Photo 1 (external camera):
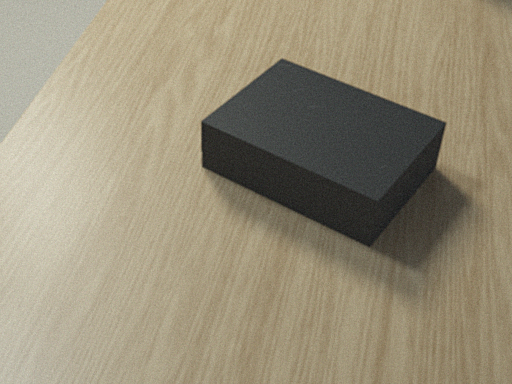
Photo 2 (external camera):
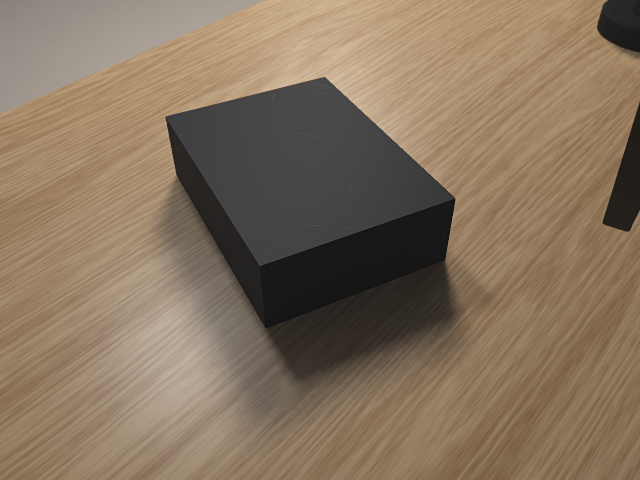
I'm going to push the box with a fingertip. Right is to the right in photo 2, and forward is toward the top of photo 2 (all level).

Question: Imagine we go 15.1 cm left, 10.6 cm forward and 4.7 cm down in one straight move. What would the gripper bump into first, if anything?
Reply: The box
